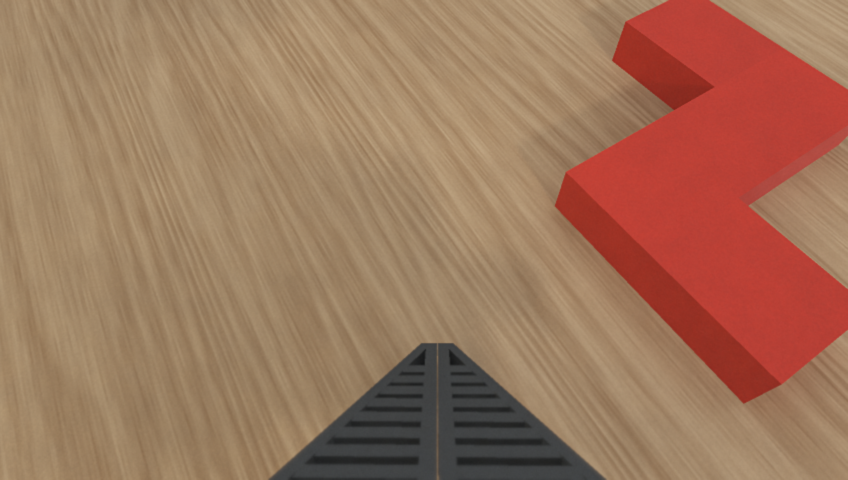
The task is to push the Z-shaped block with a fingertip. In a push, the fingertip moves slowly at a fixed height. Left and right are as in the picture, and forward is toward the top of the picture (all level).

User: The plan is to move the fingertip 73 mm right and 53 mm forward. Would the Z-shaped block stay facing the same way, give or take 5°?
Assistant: Yes

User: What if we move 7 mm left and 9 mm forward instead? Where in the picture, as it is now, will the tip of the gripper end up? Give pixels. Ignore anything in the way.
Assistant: (406, 315)
